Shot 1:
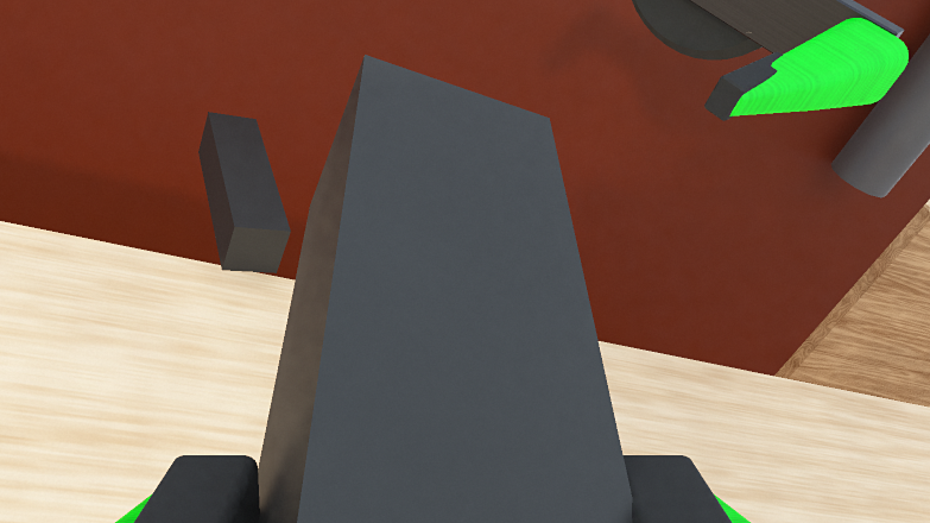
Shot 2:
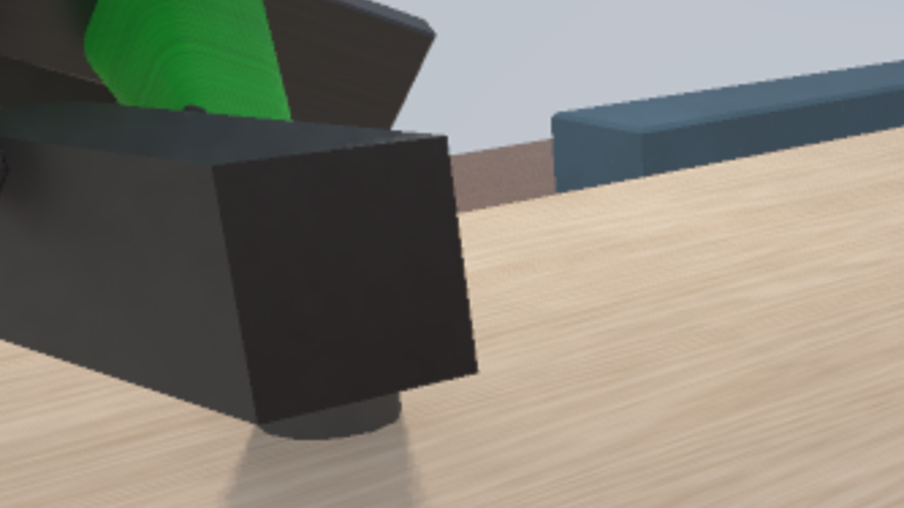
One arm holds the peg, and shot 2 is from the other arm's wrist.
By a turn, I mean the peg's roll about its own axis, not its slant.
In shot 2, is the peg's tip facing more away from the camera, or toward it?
Toward
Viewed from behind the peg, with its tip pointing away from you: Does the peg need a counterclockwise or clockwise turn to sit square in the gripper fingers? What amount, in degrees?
Counterclockwise, 21°
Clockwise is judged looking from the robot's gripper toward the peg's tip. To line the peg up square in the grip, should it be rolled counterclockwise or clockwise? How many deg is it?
Counterclockwise, 21°
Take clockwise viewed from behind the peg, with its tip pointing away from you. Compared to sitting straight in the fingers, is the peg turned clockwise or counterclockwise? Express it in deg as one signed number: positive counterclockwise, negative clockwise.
-21
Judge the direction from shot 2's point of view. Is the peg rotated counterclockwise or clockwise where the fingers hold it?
Counterclockwise
